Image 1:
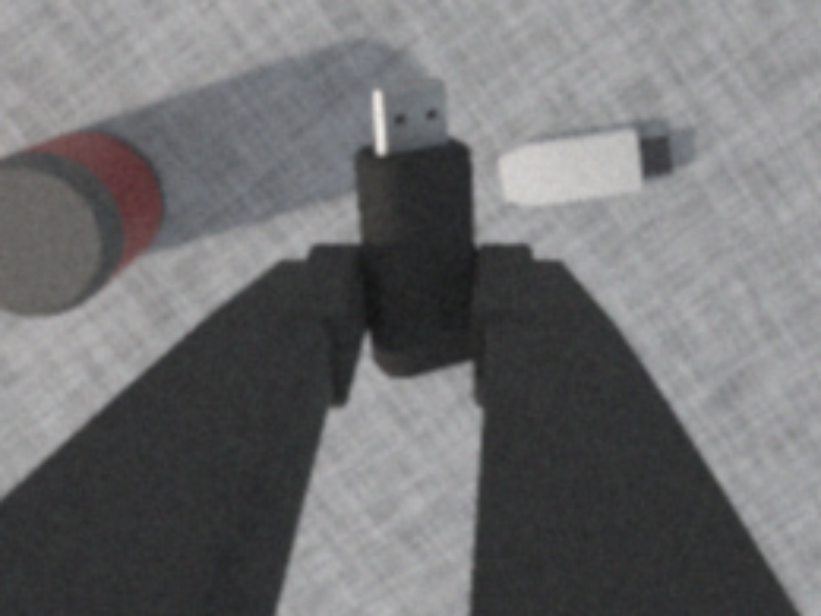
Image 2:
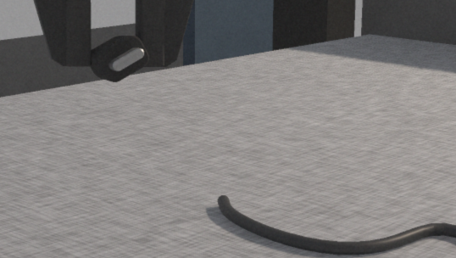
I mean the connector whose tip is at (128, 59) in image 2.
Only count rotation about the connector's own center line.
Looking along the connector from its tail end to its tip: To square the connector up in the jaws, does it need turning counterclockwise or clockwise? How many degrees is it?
counterclockwise, 30°
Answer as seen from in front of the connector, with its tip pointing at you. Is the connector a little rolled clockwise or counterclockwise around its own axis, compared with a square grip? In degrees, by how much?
counterclockwise, 30°
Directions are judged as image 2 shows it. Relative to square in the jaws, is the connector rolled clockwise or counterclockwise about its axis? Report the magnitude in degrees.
counterclockwise, 30°
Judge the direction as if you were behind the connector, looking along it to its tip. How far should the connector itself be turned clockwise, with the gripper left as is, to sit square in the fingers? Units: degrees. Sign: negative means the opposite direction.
-30
